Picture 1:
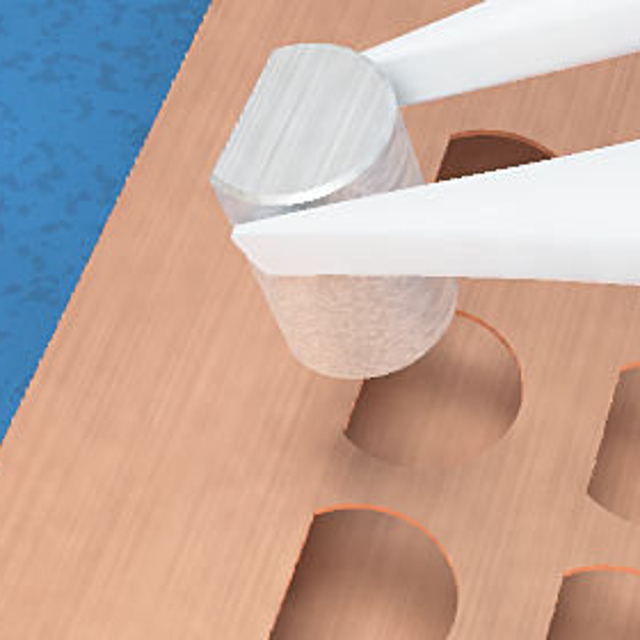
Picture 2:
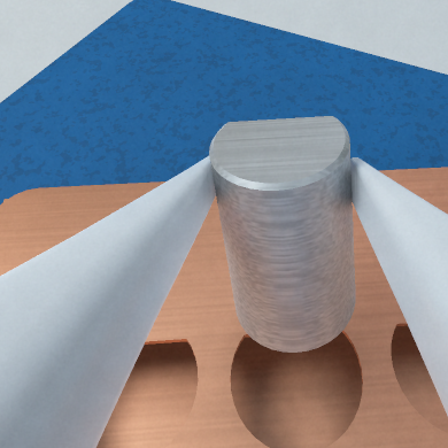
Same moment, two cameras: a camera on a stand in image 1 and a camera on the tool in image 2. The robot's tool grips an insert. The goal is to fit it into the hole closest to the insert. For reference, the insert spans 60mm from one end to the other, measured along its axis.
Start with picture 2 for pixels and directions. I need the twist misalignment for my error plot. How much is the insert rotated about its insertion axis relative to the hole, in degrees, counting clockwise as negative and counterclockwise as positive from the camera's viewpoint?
-5°
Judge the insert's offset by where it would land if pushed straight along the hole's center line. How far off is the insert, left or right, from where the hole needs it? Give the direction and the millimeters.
1.5 mm left
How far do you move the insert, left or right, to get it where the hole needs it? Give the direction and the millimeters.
1.5 mm right
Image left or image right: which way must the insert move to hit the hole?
Image right
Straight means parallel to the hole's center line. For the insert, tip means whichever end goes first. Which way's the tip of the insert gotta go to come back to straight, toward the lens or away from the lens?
Away
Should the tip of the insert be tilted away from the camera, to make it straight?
Yes
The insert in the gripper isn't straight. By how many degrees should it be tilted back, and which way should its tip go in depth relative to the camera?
11°, tip away from the camera
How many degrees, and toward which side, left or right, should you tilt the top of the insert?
6 degrees, right
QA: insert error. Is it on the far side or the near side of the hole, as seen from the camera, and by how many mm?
Far side, 12.0 mm
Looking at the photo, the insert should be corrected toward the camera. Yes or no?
Yes
